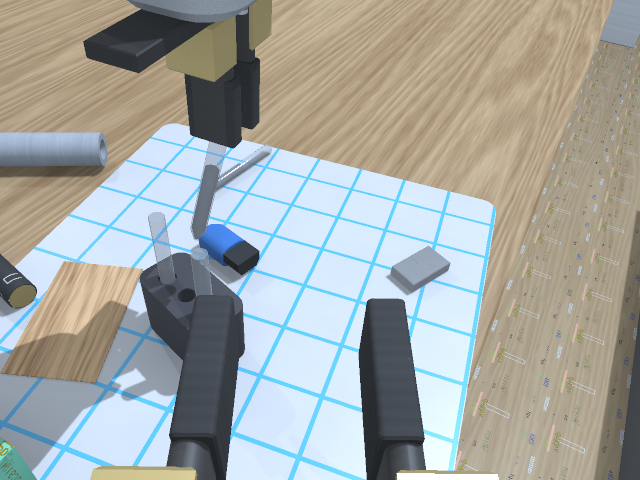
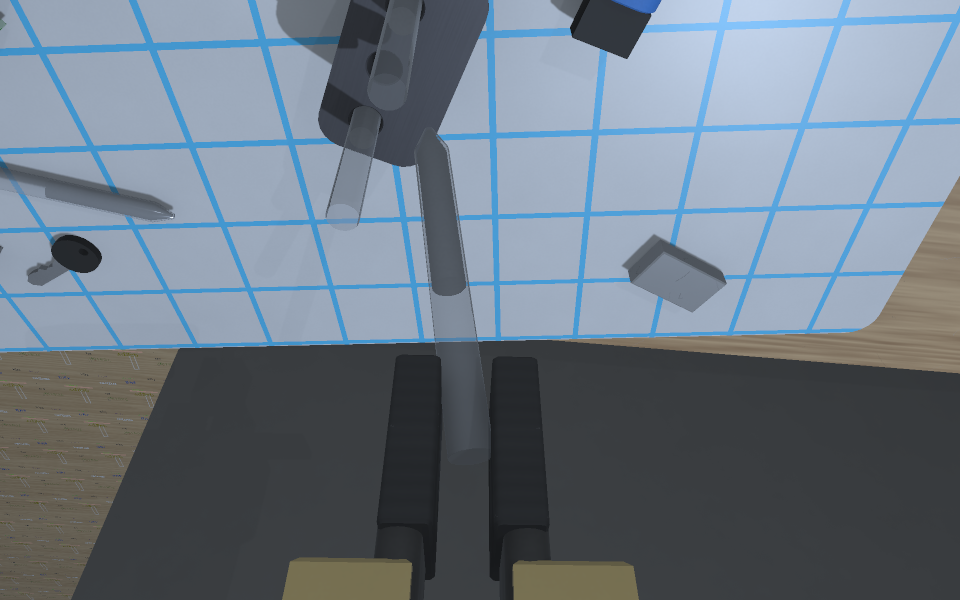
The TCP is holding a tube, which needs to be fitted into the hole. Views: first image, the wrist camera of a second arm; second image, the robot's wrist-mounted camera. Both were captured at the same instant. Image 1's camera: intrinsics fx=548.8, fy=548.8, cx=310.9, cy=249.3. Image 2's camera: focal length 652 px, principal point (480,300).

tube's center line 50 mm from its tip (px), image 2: (450,300)

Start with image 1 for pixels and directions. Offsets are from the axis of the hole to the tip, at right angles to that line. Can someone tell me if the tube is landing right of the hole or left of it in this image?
It's landing right of it.
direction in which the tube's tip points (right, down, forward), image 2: [-0.13, -0.84, 0.53]
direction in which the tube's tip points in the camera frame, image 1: [-0.30, 0.71, 0.63]
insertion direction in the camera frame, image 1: [-0.06, 0.71, 0.70]
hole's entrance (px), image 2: (384,68)

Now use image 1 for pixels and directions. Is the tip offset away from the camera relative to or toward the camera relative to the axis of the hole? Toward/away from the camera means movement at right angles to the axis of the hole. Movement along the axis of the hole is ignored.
away

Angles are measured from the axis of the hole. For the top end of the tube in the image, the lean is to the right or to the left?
right

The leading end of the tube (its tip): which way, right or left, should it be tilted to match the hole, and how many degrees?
Right, 15°
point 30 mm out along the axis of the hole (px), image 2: (371,124)
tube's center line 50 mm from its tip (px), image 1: (213,163)
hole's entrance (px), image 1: (186,295)
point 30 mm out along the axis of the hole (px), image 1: (180,257)
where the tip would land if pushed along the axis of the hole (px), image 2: (435,71)
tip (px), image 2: (428,130)
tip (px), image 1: (195,239)
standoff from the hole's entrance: 31.1 mm
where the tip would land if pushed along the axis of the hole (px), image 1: (200,278)

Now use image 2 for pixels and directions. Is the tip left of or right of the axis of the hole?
right

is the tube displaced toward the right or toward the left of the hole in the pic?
toward the right
